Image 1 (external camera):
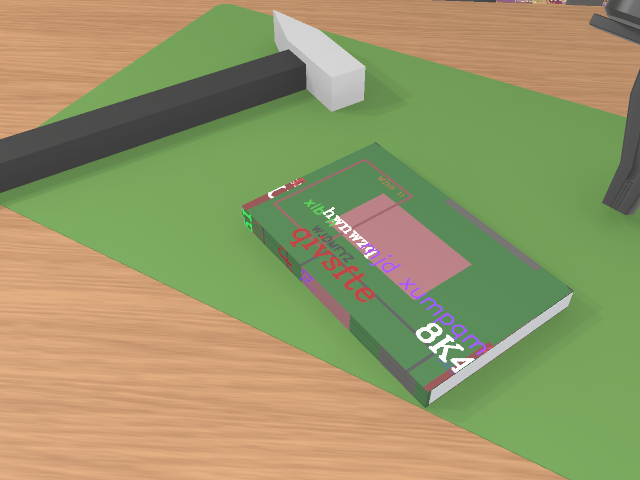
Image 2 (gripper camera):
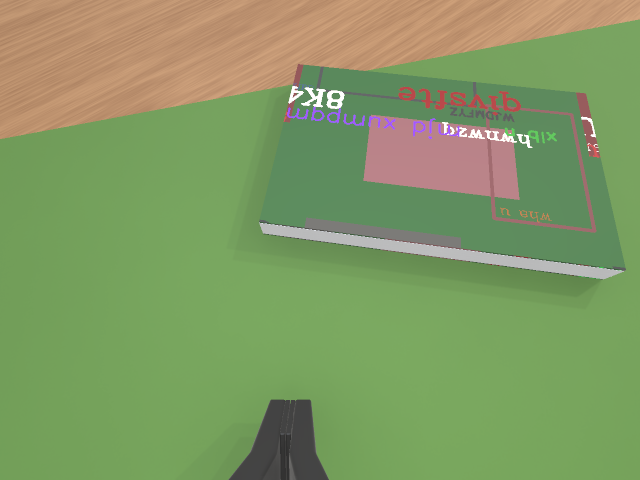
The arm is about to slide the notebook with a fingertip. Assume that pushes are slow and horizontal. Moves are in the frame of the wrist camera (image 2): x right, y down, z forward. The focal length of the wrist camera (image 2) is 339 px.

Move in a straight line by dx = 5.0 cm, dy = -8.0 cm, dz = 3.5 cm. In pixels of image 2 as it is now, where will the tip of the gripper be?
(414, 195)

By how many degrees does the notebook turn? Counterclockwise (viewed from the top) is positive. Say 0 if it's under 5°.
0
